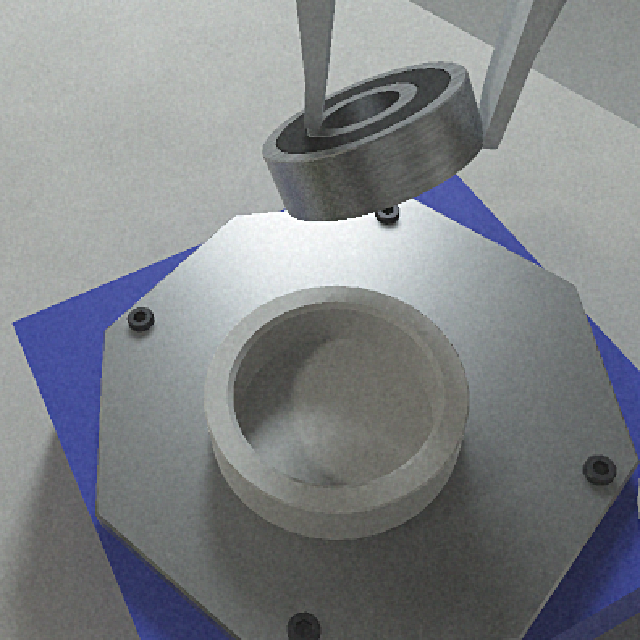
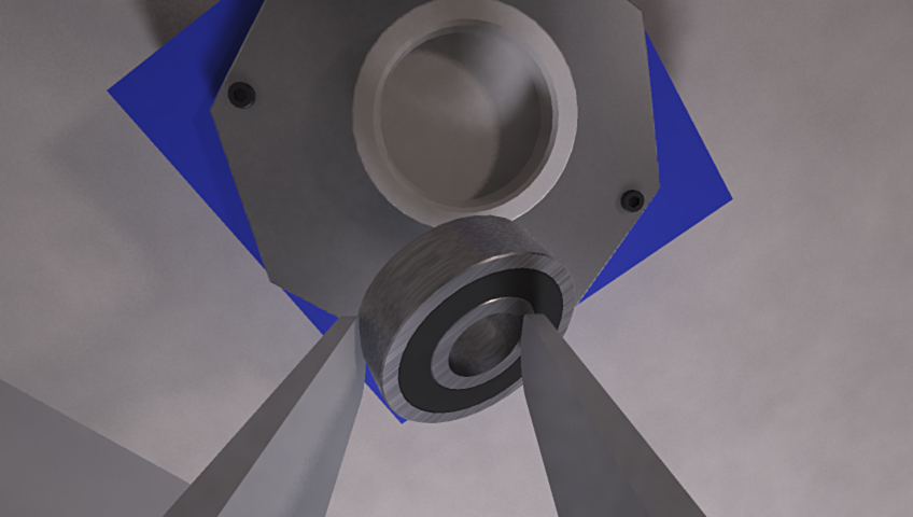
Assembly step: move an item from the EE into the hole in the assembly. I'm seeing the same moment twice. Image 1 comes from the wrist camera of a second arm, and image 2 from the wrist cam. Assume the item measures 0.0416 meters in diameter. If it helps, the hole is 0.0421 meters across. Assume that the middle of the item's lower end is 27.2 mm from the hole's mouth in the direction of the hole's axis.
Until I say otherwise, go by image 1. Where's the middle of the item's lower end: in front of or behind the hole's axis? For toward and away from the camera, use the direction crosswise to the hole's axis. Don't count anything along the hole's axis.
behind
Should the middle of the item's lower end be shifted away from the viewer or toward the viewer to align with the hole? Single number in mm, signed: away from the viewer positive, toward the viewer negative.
-35.3
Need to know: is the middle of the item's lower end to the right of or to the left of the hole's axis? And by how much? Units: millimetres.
right, 7.4 mm
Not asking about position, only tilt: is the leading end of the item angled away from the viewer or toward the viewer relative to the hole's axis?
toward
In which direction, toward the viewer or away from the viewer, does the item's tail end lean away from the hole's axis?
away
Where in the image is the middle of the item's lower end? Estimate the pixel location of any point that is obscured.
(381, 168)
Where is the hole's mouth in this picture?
(335, 388)
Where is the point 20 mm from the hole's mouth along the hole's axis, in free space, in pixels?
(335, 331)
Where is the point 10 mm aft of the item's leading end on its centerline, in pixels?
(365, 122)
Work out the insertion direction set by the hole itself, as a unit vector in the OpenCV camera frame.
[0.06, 0.56, 0.83]
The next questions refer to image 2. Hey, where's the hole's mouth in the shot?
(467, 120)
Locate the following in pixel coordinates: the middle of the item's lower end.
(454, 303)
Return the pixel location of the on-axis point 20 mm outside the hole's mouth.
(479, 122)
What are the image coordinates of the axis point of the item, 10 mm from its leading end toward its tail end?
(478, 336)
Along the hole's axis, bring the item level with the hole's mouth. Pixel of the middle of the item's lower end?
(444, 265)
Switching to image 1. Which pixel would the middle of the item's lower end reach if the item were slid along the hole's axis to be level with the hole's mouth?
(375, 256)
